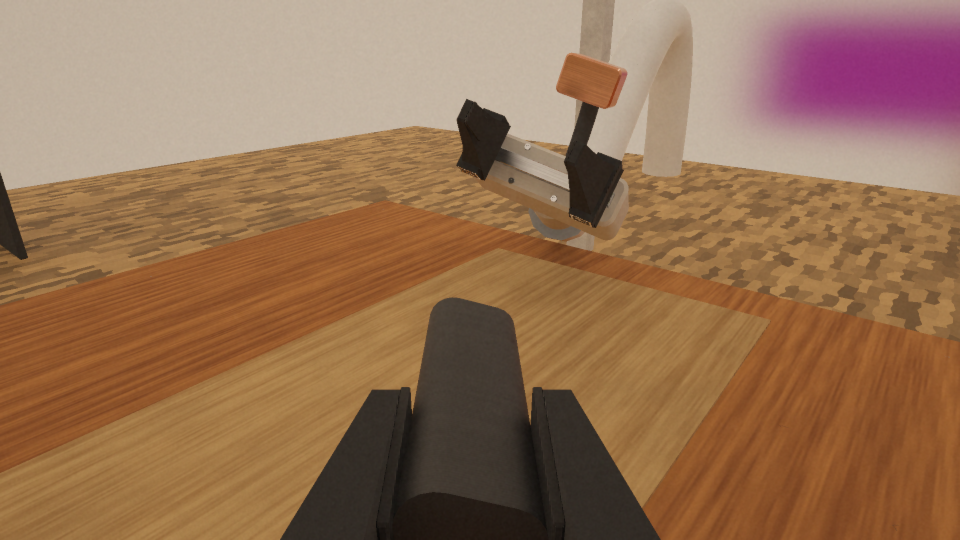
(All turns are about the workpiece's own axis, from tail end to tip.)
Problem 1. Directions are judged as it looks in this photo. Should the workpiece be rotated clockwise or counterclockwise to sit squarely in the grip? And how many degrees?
15° counterclockwise
